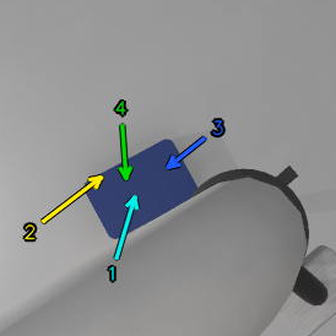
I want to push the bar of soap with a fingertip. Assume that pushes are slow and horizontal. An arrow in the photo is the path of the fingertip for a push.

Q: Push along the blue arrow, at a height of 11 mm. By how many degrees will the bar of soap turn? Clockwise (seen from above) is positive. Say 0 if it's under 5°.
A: 0
